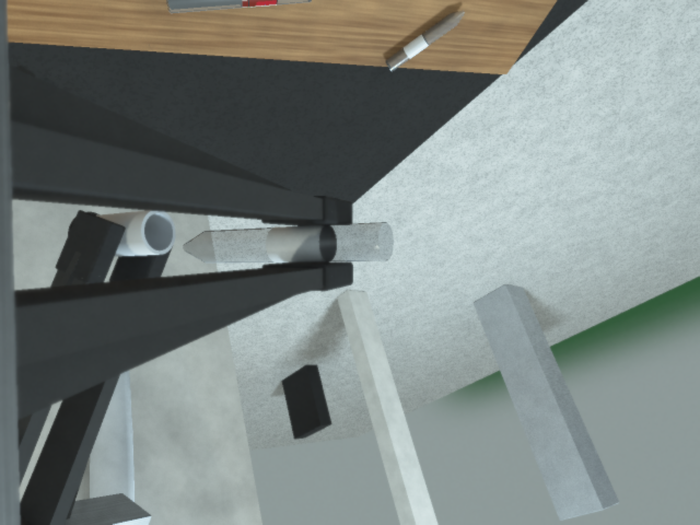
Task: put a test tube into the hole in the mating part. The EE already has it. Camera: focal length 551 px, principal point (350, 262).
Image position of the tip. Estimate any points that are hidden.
(185, 247)
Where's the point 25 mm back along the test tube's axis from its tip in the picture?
(247, 245)
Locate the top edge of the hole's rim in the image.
(157, 213)
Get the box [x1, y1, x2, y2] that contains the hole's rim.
[144, 213, 172, 250]
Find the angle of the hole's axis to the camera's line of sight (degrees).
44 degrees
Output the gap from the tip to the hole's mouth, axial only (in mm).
12.9 mm
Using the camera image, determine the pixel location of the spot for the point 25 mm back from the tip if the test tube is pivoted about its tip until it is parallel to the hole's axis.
(247, 244)
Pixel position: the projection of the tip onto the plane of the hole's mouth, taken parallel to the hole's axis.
(157, 249)
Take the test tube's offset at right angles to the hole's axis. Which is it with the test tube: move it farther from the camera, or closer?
Move it farther from the camera, 1.5 mm.
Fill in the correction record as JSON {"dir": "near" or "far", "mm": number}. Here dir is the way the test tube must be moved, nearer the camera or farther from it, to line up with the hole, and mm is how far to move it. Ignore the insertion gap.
{"dir": "far", "mm": 1.5}
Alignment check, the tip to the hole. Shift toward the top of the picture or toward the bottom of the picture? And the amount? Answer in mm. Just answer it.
Up, 5.7 mm
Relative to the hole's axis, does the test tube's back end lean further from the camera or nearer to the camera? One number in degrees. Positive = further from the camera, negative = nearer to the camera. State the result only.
0
